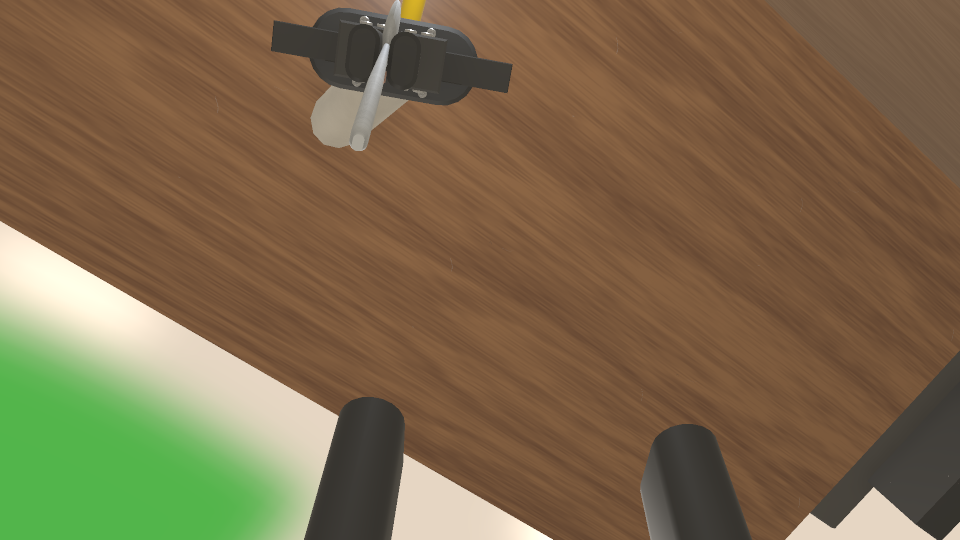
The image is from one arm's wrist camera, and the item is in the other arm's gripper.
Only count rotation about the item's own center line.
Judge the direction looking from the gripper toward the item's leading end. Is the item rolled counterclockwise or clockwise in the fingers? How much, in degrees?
counterclockwise, 5°
